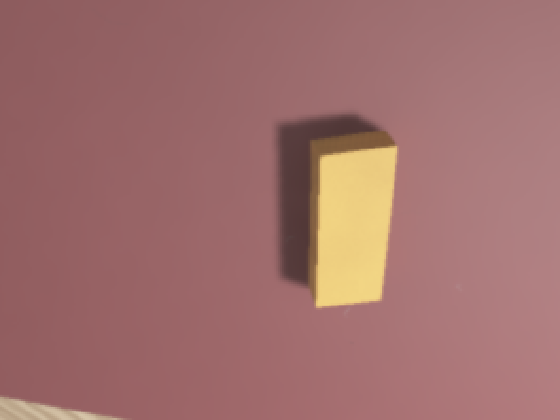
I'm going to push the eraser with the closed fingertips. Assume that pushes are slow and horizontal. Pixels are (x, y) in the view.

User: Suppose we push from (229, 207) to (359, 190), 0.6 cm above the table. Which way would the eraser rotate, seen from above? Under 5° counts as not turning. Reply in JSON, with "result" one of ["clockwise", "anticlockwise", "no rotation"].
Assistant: {"result": "clockwise"}

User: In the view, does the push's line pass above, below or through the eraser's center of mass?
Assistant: Above it

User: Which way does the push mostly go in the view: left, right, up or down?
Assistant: right
